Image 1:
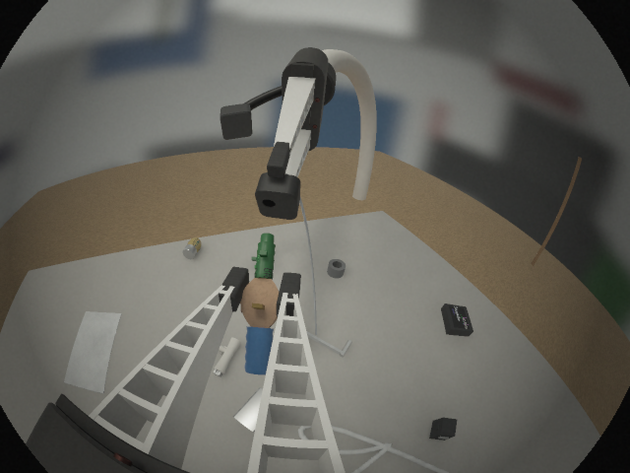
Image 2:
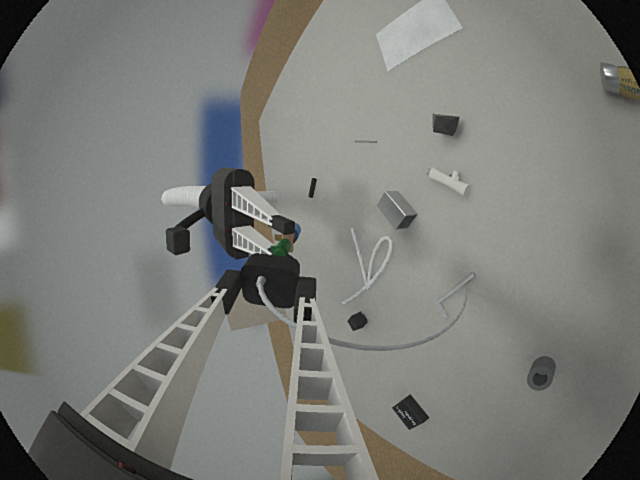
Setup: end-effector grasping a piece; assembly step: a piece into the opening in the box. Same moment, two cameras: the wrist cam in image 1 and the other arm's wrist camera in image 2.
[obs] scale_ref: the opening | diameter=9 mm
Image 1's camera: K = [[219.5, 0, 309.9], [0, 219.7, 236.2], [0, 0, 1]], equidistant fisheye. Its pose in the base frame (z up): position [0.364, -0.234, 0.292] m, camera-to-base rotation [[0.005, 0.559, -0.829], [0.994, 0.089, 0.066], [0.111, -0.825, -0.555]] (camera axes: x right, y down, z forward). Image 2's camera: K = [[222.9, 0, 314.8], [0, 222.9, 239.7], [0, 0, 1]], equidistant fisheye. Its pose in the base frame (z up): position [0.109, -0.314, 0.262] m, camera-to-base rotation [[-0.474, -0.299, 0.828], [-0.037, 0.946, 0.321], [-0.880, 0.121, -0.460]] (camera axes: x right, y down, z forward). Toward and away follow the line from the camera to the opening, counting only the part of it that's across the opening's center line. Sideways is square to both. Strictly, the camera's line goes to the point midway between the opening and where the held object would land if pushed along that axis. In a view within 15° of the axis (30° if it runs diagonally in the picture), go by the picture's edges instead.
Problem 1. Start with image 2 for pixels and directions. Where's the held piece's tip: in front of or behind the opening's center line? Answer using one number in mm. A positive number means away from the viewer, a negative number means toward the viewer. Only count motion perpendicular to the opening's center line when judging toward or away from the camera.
3
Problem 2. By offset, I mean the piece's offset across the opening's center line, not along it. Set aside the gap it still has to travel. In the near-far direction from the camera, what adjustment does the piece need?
Move it nearer the camera.
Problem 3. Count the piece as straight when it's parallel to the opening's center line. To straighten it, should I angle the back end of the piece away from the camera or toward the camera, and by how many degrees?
Toward the camera, 6 degrees
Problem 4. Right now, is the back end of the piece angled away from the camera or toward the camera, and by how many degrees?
Away from the camera, 6 degrees
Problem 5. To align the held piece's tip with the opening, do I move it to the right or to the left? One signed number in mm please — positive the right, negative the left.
-3
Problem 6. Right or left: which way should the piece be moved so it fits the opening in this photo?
left
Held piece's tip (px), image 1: (267, 235)
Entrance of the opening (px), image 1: (268, 203)
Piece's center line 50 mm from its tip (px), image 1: (260, 316)
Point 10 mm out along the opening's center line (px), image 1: (265, 216)
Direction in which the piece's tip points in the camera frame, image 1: [0.02, -0.91, 0.42]
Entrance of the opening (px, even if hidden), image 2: (268, 266)
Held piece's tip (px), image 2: (278, 256)
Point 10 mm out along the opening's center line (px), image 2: (272, 258)
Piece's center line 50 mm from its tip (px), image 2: (289, 237)
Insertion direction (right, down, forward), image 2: [-0.06, 0.38, -0.92]
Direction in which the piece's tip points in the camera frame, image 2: [-0.04, 0.29, -0.96]
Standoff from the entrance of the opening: 22 mm
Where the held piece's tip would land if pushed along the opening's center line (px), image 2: (271, 271)
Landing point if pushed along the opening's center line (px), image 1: (274, 205)
